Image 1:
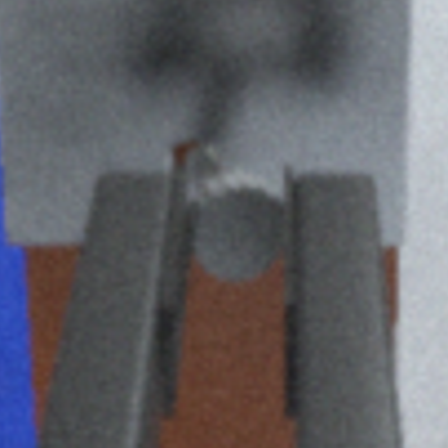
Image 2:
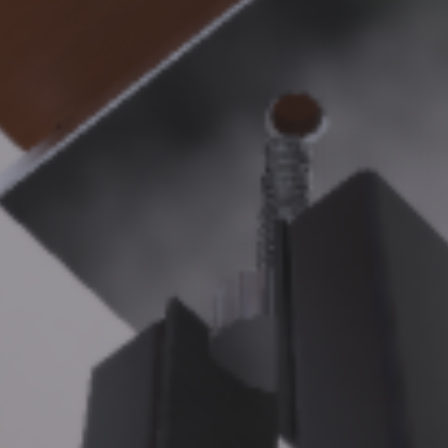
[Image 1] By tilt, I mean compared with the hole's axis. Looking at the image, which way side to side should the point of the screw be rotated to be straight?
Right

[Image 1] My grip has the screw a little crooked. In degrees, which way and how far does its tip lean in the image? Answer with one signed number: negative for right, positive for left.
14°

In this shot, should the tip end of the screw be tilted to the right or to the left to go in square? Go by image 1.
It should be tilted to the right.

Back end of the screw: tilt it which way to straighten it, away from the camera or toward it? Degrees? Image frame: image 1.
Away from the camera, 12°

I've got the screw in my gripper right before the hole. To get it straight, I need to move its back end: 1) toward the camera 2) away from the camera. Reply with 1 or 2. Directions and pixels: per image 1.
2

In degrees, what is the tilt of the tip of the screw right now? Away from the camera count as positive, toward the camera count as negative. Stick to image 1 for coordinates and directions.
+12°

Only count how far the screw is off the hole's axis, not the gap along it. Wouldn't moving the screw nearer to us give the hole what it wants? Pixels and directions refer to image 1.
No

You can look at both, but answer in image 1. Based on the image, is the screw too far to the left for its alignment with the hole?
No

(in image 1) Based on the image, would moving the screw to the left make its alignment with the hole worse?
No

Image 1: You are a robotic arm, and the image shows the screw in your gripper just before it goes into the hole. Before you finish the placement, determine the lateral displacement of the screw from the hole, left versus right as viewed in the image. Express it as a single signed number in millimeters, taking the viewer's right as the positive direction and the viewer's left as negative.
+2.0 mm
